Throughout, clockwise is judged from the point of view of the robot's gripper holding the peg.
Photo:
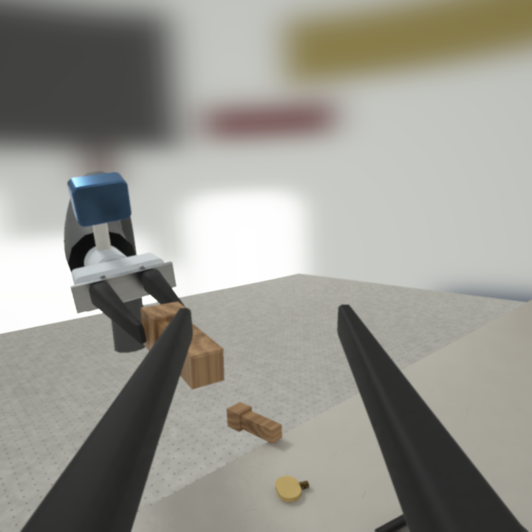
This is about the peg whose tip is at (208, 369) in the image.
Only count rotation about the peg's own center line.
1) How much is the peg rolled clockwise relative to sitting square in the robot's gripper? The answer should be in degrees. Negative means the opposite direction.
-7
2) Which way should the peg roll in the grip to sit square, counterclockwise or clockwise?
Clockwise
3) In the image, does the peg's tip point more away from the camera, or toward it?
Toward
